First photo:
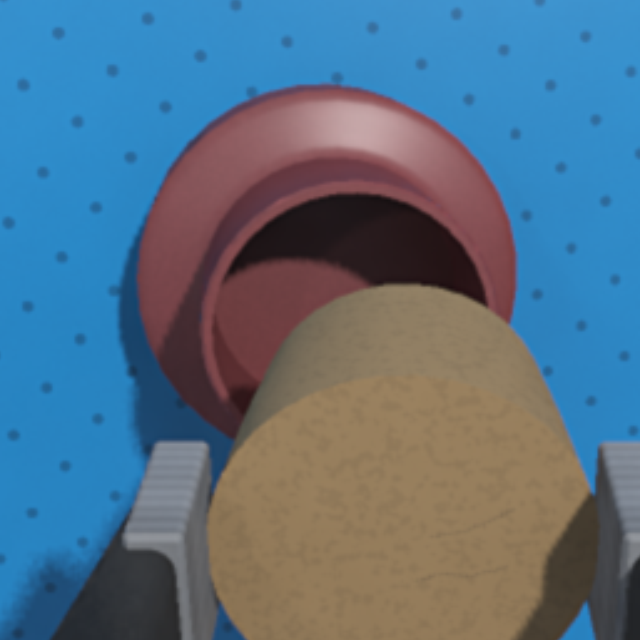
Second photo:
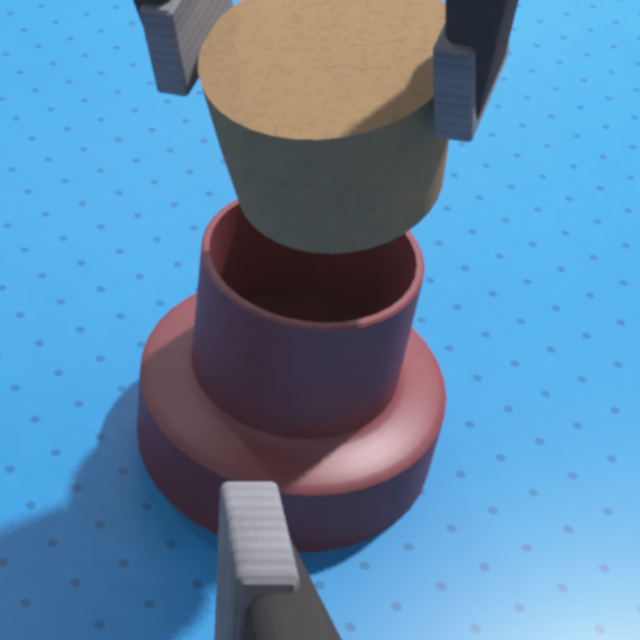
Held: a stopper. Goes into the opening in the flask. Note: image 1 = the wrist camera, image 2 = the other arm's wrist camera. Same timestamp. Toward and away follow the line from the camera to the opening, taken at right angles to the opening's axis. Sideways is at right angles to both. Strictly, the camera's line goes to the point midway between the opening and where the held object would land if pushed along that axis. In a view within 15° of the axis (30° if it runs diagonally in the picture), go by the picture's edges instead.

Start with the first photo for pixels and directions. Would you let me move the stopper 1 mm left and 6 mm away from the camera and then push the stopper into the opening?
No. That move goes the wrong way. Swing the stopper's tail end 12° right and 8° towards the camera, pivoting on its leading end. Shift the stopper 1 mm left and 6 mm towards the camera. Then push it straight in.
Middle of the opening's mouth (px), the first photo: (352,330)
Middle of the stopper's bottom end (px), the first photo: (403,415)
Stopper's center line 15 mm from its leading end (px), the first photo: (403,491)
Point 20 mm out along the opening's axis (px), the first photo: (372,375)
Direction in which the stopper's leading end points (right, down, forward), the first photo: [0.00, -0.40, 0.92]
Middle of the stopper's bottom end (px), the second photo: (338,177)
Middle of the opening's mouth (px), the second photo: (312,251)
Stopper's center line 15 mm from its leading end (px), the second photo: (331,102)
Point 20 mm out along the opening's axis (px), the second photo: (328,153)
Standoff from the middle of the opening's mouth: 20 mm
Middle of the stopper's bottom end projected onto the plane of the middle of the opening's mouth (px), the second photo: (321,274)
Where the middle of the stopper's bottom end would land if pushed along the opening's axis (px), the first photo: (380,366)
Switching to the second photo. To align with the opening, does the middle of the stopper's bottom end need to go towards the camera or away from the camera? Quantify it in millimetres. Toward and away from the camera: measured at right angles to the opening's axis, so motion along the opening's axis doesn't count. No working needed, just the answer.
5 mm away
